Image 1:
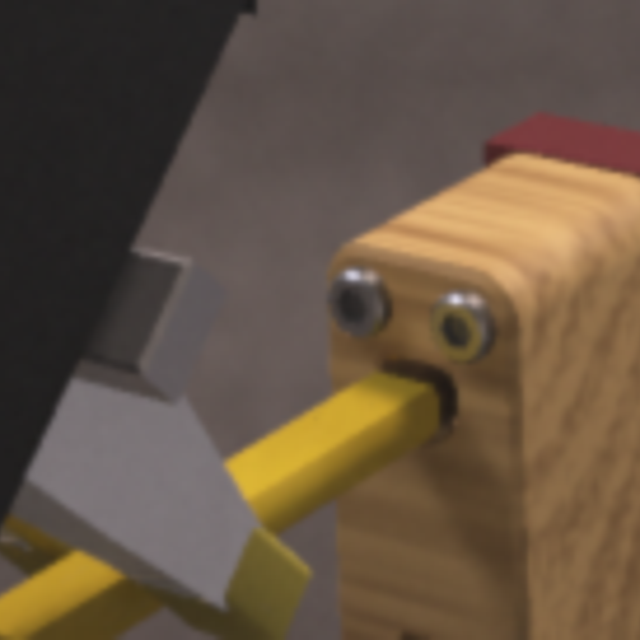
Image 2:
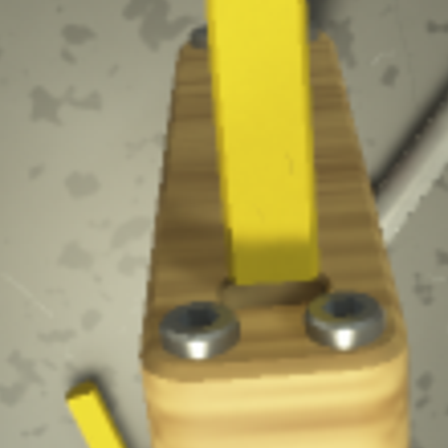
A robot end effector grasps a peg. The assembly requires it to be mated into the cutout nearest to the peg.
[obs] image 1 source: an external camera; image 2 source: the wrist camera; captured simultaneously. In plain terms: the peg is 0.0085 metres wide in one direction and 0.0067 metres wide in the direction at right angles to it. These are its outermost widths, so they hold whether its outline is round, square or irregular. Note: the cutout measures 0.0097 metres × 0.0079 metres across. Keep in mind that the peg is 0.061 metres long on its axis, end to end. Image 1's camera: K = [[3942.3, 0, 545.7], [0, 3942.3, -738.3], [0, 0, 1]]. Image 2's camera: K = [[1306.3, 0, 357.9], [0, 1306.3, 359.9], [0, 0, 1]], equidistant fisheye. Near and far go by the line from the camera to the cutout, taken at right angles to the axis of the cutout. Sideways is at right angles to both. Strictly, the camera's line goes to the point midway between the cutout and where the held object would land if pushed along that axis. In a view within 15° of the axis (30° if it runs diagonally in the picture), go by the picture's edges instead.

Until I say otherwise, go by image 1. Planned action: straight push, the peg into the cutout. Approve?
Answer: Yes. It's lined up and straight, so push it straight in.

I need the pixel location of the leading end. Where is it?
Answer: (405, 402)

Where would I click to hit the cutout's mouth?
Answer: (416, 394)

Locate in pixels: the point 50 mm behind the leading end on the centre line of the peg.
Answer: (75, 605)

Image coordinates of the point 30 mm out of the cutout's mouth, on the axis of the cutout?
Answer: (228, 509)

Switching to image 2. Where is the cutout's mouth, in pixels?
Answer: (273, 288)

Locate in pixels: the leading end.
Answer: (273, 270)

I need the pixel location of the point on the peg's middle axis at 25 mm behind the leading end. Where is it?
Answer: (256, 6)

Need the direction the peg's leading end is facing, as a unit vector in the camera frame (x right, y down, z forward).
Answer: [0.03, 0.86, 0.51]

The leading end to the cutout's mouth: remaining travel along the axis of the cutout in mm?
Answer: 2 mm

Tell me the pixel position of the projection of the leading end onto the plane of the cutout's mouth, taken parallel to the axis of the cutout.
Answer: (274, 287)

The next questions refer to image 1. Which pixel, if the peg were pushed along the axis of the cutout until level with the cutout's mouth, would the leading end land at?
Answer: (415, 396)
